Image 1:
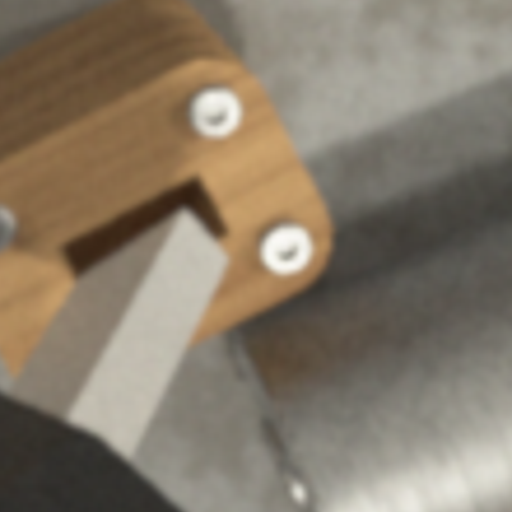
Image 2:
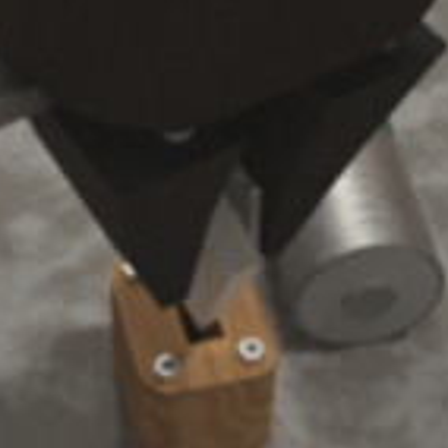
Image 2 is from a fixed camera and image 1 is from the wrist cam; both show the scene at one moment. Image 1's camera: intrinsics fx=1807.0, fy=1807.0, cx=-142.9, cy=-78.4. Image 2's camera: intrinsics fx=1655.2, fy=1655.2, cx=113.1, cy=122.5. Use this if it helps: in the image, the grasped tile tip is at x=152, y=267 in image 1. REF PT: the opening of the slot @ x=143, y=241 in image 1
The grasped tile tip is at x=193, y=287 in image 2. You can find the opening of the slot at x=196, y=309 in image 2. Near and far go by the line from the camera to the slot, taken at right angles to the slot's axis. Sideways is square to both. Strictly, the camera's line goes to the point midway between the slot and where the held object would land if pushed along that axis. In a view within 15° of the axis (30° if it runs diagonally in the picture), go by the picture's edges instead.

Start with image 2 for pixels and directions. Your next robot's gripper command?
Swing the grasped tile's tail end 4° to the left and 31° further from the camera, pivoting on its tip. Turn it 17° clockwise, as seen from its tail end. Shift the grasped tile 0.5 mm to the right and 0.7 mm further from the camera. Then slide it straight in.
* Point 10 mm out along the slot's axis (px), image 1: x=165, y=282
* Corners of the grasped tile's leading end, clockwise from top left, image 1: x=77, y=277, x=185, y=207, x=230, y=257, x=120, y=325
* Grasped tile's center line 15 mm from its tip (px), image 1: x=103, y=354
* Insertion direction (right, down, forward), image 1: [-0.06, -0.22, 0.97]
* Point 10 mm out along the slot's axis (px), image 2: x=196, y=276
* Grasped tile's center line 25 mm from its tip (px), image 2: x=203, y=267
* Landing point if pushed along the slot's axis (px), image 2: x=193, y=311
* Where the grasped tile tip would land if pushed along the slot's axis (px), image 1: x=135, y=237
